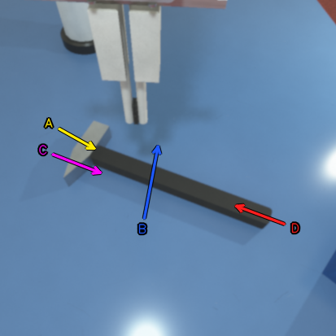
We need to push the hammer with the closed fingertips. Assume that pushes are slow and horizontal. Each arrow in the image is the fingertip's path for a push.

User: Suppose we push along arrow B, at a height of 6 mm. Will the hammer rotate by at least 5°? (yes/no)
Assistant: yes

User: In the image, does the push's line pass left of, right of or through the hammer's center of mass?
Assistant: Right of it

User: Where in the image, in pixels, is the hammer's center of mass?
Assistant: (101, 154)

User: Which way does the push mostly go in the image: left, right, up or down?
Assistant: up
